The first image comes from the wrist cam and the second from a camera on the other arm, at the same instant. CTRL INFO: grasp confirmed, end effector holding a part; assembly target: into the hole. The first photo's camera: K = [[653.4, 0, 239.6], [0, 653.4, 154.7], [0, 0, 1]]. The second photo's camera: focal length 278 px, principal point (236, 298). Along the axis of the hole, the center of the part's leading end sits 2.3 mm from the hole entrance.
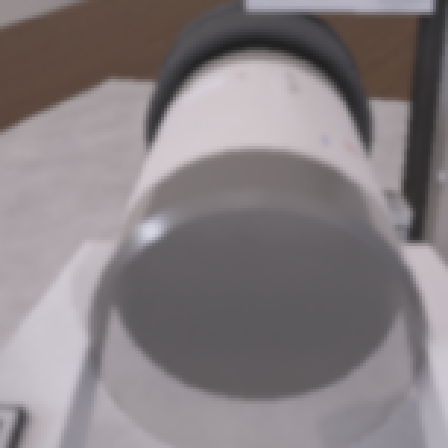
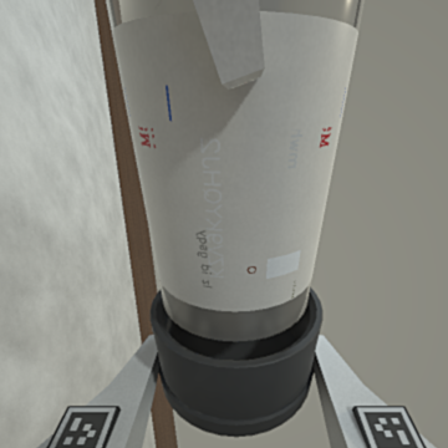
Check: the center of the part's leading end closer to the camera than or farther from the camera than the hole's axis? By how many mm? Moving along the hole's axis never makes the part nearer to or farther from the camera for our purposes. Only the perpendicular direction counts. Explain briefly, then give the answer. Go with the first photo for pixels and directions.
The first photo: leading end at (257, 142), hole at (258, 138)
The second photo: leading end at (235, 295), hole at (236, 300)
Let g be the gap along the axis, d the offset away from the first photo's camera, and s the offset to the right in the first photo
s ≈ -0.3 mm
In the first photo it looks 1.2 mm out along the axis: 0.35 g + 0.94 d = 1.2
In the second photo it looks 2.0 mm out along the axis: 0.8 g - 0.6 s = 2.0
Solving: g = 2.3 mm, d = 0.4 mm
Answer: farther, 0.4 mm

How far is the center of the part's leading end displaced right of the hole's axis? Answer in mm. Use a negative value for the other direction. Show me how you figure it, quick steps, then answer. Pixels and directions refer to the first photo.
Leading end at (257, 142), hole at (258, 138)
Gap along the axis ≈ 2.3 mm
Pushed straight in, it lands at (257, 139)
Its miss has a component of 0.9 px left
Scale that way ≈ 3.48 px/mm
Offset = 0.9 / 3.48 = 0.3 mm
Answer: -0.3

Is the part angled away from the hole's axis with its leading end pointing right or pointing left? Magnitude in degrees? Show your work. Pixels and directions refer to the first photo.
Leading end at (257, 142)
50 mm back along its center line: (257, 225)
If it were straight, that would be at (257, 226)
The difference has a component of 0.3 px left
At about 4.68 px/mm, that's 0.3 / 4.68 = 0.1 mm
Its tail end leans asin(0.1 / 50) = 0° that way
Answer: 0 deg
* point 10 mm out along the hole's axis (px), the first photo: (258, 151)
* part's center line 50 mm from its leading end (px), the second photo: (235, 149)
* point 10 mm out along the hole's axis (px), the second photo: (236, 278)
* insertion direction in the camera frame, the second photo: [0.00, 0.81, 0.59]
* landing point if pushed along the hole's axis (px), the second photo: (235, 300)

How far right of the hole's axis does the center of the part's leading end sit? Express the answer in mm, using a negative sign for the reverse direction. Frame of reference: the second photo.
-0.4
